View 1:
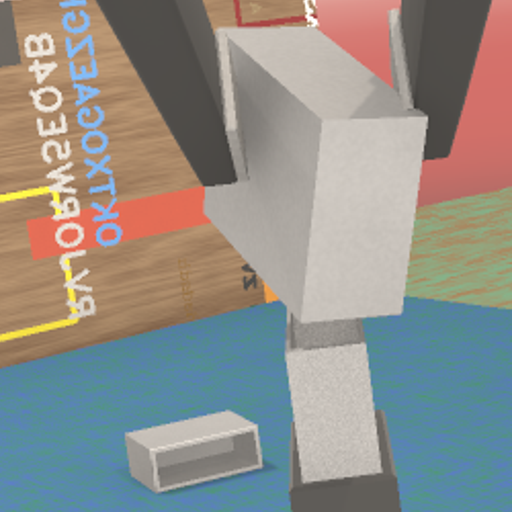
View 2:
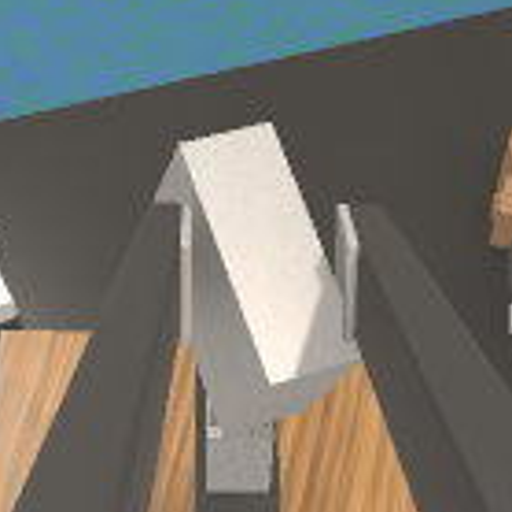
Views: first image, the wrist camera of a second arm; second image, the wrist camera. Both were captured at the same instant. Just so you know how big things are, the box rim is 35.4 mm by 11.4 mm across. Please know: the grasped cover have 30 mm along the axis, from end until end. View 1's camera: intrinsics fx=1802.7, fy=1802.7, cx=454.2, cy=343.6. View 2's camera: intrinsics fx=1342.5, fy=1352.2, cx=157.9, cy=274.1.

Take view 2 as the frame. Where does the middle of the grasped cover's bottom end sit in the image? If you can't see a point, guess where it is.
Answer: [224, 314]

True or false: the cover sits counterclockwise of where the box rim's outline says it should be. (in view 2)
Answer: True.

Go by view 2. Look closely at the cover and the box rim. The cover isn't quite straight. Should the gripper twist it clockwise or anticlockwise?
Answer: clockwise

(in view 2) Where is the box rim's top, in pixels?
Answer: [238, 349]

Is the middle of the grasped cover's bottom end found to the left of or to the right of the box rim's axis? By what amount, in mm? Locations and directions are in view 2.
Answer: 2.7 mm left

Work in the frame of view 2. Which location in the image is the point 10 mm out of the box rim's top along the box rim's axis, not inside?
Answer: [240, 316]

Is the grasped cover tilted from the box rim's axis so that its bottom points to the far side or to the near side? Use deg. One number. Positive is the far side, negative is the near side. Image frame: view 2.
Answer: 14

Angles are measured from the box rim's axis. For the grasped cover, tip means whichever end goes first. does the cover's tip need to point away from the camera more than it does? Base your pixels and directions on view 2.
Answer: no

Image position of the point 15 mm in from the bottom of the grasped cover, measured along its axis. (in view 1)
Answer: [307, 168]

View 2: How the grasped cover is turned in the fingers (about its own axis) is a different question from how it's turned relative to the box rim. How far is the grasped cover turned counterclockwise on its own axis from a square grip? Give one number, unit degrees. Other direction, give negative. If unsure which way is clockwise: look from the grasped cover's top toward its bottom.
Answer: 21

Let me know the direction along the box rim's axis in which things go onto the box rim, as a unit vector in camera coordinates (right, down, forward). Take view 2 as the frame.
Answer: [0.03, 0.59, 0.80]

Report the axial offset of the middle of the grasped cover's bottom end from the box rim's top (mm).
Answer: 9.5

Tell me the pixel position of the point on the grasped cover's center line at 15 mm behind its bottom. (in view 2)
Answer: [246, 283]

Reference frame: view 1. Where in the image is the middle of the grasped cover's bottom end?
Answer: [297, 262]

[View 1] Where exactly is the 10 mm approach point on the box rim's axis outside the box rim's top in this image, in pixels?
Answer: [315, 258]

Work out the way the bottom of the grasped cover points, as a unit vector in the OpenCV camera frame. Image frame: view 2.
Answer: [-0.19, 0.36, 0.91]

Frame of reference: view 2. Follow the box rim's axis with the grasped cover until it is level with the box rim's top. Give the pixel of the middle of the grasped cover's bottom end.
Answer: [223, 346]

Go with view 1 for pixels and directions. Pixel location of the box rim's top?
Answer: [324, 323]

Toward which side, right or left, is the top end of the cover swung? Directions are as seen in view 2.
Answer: right

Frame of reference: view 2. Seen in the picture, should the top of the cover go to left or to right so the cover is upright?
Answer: left

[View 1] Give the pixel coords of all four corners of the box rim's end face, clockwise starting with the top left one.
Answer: [287, 306], [358, 297], [365, 342], [285, 353]

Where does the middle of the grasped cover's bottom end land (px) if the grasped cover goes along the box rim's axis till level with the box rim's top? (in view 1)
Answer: [306, 324]

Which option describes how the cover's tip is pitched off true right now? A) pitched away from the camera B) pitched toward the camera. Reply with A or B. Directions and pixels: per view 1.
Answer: A

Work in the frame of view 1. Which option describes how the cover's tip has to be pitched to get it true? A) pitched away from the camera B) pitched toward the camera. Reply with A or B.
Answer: B
